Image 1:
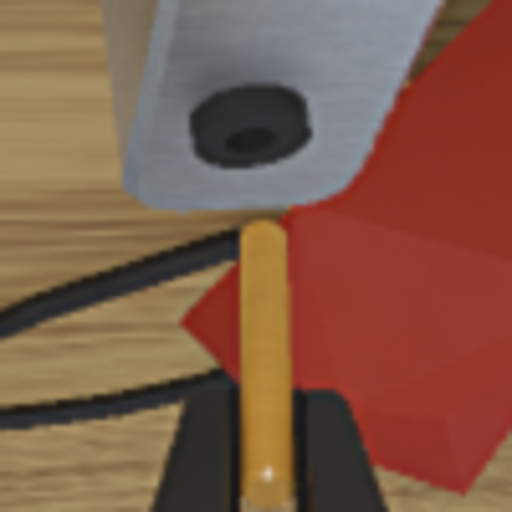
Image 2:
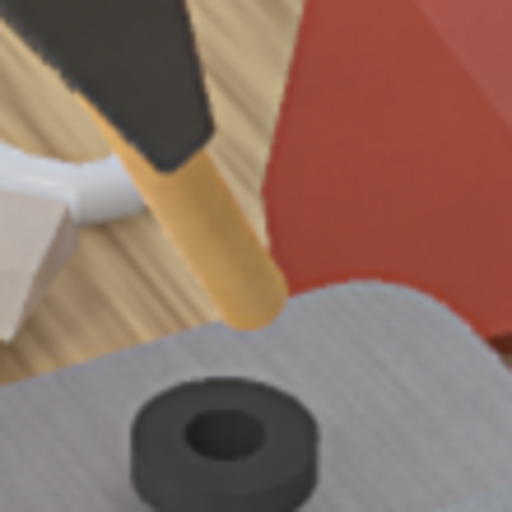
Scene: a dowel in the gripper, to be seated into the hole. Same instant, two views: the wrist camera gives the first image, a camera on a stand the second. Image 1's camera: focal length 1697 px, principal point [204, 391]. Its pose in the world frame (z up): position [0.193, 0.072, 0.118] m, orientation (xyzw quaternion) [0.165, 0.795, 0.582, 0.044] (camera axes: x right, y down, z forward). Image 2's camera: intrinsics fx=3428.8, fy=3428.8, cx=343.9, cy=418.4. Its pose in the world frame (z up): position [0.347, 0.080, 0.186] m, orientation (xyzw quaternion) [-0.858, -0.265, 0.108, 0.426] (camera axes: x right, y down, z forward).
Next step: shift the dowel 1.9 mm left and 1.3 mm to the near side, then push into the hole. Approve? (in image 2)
No. Tilt the dowel's back end 18 degrees right and 25 degrees to the far side, pivoting on its leading end. Then make that move, and slide it straight in.
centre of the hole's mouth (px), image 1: [252, 141]
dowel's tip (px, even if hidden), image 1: [263, 236]
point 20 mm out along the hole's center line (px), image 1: [275, 296]
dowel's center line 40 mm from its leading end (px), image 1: [267, 476]
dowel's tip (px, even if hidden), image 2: [254, 302]
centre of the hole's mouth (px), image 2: [225, 434]
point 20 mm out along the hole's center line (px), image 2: [230, 215]
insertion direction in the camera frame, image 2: [-0.04, 0.79, 0.61]
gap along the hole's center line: 11.4 mm
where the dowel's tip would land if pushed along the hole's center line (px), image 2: [250, 424]
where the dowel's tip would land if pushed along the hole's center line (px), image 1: [250, 150]
